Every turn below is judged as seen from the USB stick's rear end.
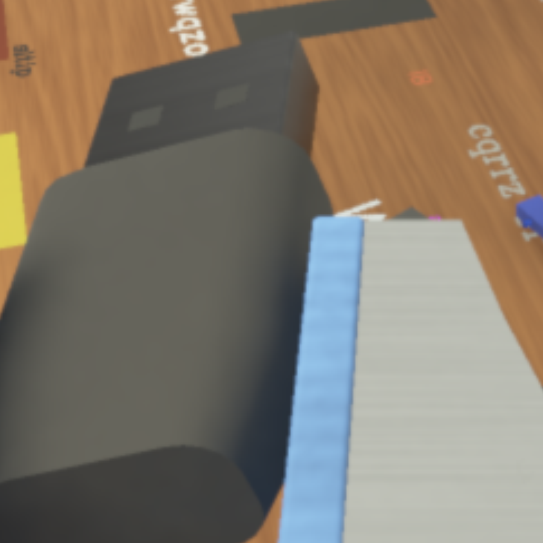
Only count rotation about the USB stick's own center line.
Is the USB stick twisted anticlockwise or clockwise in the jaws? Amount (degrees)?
17 degrees anticlockwise

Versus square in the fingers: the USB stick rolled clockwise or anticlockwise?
Anticlockwise
